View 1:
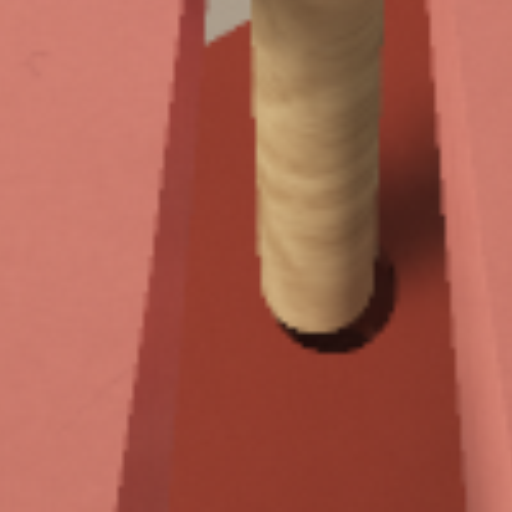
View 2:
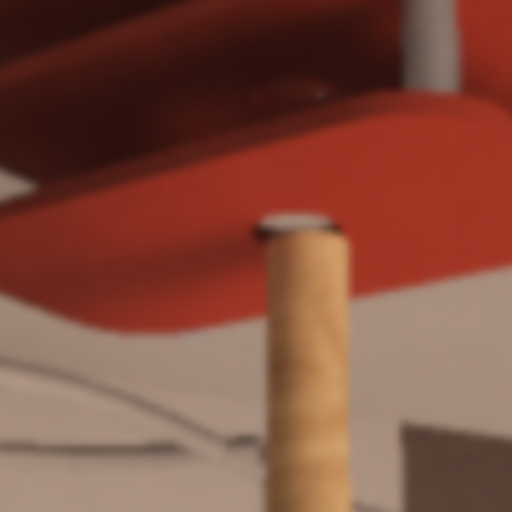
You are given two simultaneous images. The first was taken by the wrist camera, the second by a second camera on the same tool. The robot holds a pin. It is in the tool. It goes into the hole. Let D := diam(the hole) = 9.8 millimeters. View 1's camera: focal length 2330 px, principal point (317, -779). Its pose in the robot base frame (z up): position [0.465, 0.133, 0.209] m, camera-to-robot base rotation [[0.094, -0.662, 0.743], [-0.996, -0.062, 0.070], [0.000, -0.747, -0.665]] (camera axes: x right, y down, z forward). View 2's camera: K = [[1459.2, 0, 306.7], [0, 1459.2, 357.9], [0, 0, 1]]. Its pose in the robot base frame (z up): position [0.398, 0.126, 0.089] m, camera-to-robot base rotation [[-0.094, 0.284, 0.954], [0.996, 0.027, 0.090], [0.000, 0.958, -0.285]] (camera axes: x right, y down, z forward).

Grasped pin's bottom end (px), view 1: (317, 275)
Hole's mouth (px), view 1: (332, 287)
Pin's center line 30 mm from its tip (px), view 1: (317, 75)
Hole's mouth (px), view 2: (296, 232)
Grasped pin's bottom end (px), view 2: (307, 245)
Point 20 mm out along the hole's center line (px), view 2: (295, 413)
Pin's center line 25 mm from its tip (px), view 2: (307, 475)
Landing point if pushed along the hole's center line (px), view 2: (307, 233)
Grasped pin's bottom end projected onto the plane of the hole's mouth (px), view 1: (317, 283)
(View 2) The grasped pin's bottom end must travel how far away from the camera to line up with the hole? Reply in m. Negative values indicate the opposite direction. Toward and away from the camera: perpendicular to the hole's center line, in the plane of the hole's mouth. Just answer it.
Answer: 0.000
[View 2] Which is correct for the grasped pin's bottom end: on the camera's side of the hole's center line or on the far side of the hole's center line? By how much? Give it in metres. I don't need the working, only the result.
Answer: 0.000 m
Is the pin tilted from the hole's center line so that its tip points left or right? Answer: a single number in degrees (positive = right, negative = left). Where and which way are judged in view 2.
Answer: 0
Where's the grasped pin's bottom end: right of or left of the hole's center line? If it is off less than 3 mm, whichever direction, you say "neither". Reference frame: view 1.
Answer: neither
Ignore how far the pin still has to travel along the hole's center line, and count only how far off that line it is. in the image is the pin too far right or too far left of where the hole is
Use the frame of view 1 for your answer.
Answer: too far left
